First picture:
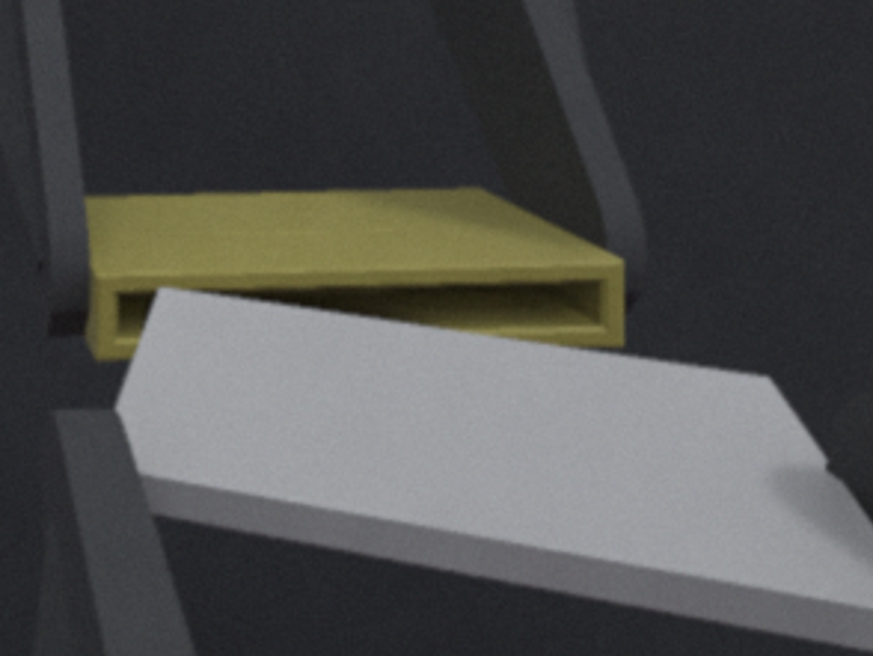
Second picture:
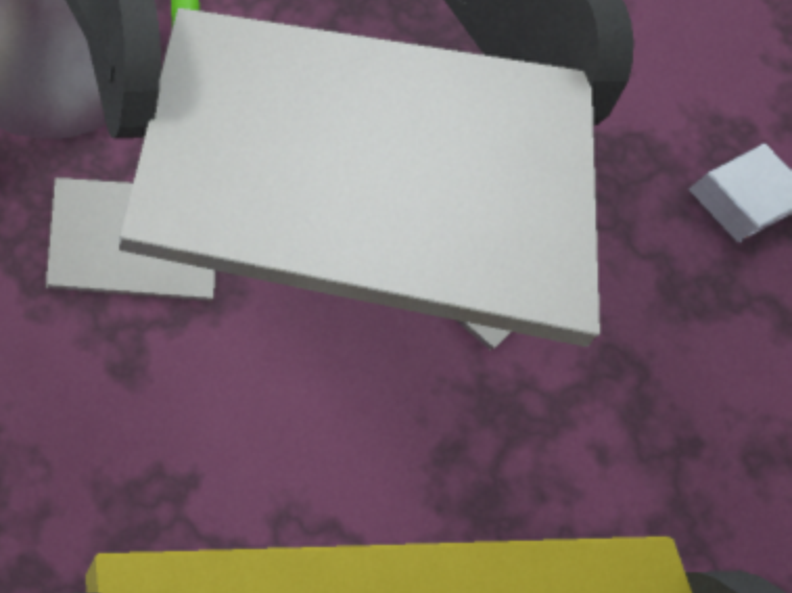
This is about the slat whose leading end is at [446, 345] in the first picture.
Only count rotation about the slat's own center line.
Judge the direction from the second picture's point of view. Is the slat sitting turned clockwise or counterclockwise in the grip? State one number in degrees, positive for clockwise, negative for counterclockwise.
-4

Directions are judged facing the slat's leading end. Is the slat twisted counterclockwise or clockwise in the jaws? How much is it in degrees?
4° counterclockwise

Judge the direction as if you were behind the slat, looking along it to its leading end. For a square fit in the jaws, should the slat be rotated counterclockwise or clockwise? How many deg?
4° counterclockwise
